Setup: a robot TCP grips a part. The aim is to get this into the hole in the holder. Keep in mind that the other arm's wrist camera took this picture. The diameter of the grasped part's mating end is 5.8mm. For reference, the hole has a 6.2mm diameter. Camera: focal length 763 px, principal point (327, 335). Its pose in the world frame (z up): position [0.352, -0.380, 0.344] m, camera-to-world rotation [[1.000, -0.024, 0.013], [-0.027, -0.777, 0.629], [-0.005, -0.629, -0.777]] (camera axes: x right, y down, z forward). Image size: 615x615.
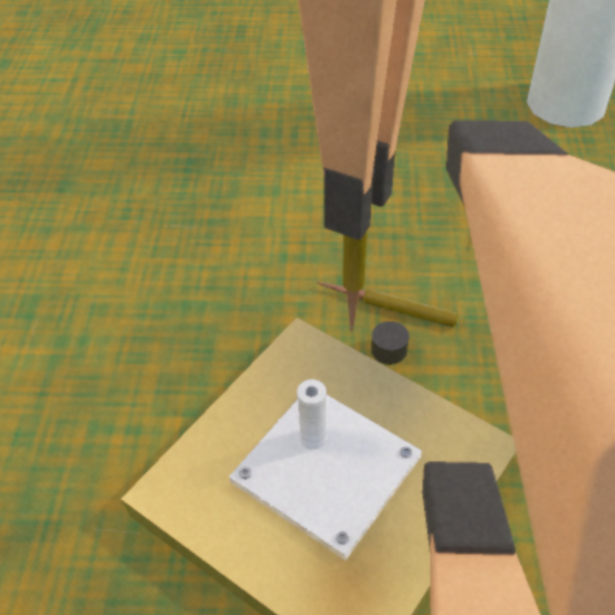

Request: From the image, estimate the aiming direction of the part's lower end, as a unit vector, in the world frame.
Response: [0.00, 0.07, -1.00]
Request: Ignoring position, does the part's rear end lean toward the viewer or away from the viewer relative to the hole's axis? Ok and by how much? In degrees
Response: toward, 4°
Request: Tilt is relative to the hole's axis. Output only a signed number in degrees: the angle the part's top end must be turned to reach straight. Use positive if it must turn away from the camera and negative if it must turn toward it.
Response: 4
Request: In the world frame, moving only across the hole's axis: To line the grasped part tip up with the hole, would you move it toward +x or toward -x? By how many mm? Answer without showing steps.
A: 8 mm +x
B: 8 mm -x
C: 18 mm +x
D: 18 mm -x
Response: D
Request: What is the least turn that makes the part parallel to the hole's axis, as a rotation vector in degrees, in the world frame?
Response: [-4, 0, 0]
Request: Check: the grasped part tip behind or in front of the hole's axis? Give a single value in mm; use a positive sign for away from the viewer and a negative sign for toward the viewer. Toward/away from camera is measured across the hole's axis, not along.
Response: 11
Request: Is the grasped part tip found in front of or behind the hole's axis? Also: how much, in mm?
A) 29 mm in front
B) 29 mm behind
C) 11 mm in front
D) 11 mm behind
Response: D
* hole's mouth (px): (311, 391)
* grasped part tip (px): (351, 330)
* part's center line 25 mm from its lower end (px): (353, 293)
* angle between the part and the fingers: 4°
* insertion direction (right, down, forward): [0.01, 0.63, 0.78]
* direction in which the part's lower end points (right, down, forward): [0.00, 0.57, 0.82]
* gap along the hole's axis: 29 mm
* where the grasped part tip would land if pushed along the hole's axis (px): (350, 371)
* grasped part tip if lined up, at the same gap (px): (310, 351)
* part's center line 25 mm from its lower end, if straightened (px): (352, 290)
